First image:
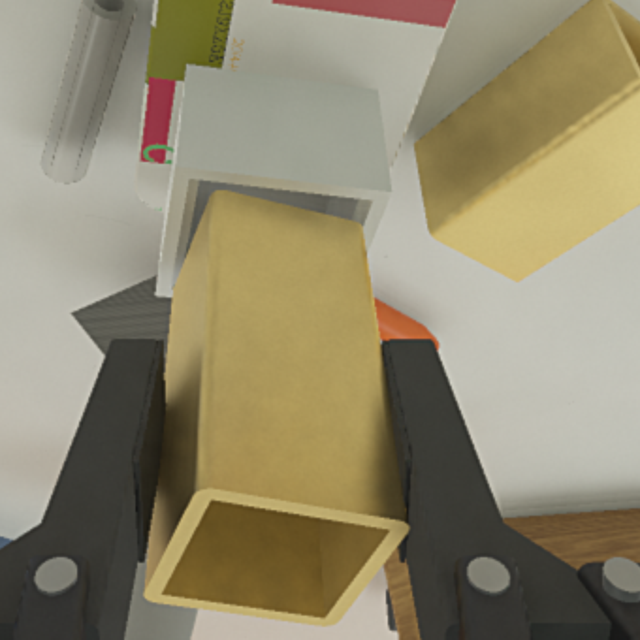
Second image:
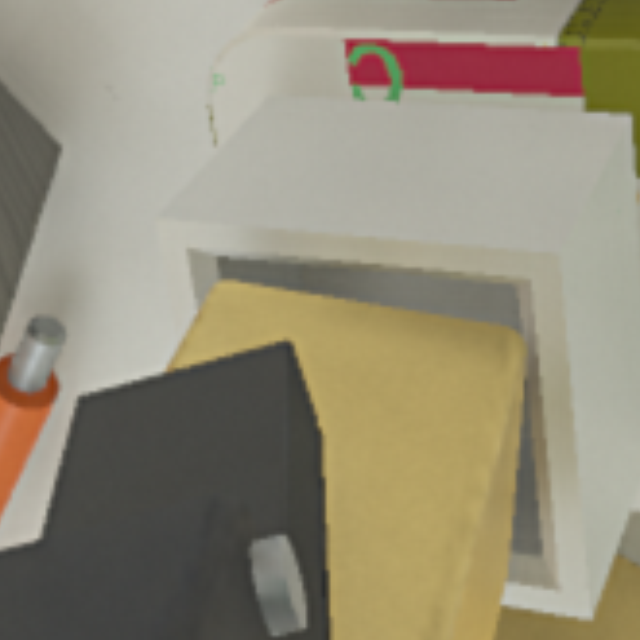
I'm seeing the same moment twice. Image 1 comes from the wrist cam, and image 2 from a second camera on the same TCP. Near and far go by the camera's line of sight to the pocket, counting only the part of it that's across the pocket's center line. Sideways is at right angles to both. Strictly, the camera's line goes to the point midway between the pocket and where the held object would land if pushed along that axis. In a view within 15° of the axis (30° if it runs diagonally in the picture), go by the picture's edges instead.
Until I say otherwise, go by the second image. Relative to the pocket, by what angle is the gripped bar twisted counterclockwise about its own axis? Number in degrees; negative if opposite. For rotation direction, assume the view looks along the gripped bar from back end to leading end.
-9

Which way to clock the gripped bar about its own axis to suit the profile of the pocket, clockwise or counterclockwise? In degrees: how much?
9° counterclockwise

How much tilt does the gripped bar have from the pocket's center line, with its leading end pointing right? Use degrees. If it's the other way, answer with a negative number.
-6

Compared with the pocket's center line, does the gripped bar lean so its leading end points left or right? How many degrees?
6° left

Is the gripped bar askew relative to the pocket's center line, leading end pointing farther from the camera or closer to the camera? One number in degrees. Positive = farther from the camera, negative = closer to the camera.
4

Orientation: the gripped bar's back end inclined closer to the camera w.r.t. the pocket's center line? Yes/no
yes

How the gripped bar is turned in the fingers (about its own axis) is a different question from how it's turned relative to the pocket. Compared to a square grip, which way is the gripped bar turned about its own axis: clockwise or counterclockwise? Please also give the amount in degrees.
19° clockwise
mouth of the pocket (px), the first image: [266, 247]
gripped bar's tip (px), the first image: [265, 261]
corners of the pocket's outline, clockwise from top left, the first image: [198, 187], [360, 206], [325, 299], [180, 284]
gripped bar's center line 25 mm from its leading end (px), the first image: [268, 369]
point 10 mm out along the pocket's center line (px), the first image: [266, 290]
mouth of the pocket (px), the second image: [372, 418]
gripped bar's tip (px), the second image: [359, 437]
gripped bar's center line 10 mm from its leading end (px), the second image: [334, 504]
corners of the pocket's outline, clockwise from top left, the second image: [207, 266], [511, 296], [538, 571], [250, 524]
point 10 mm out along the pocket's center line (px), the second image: [334, 480]
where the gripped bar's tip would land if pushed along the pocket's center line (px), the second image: [371, 417]
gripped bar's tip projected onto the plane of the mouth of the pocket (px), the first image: [265, 247]
